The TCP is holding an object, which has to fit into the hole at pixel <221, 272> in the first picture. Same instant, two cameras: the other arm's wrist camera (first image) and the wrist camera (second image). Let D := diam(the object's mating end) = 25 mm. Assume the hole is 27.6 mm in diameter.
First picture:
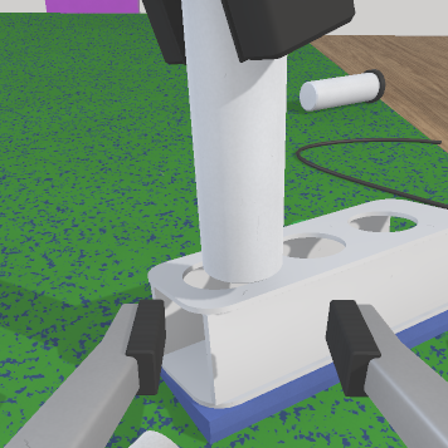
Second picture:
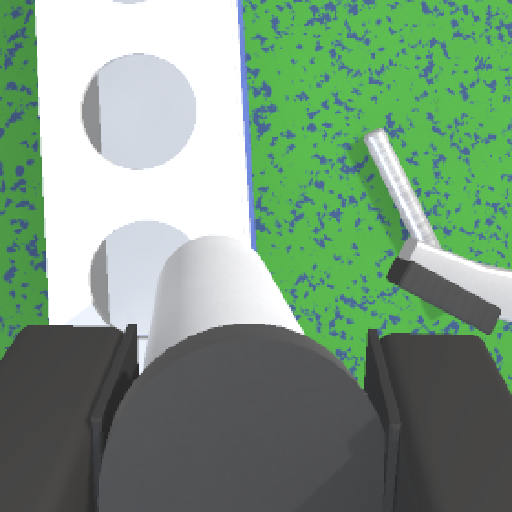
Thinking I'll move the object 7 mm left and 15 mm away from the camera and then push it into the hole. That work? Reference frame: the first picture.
No. Swing the object's rear end 7.7° away from the camera, pivoting on its tip. Then make that move, and slide it straight in.
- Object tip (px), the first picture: (242, 264)
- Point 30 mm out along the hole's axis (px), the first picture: (214, 188)
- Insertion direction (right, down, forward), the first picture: [0.09, 0.89, 0.44]
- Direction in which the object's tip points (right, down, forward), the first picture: [0.07, 0.82, 0.56]
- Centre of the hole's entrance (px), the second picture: (146, 279)
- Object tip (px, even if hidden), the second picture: (214, 290)
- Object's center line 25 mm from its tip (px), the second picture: (220, 323)
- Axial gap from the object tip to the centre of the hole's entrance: 9 mm
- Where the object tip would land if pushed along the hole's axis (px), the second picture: (217, 283)
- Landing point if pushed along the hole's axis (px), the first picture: (243, 289)
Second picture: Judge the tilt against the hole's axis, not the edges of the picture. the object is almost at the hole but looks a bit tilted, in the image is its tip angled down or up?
its tip is angled up.
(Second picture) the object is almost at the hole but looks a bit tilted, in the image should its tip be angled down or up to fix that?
its tip should be angled down.
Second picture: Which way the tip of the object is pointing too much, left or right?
It points too much to the left.
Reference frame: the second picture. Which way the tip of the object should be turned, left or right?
It should be turned to the right.
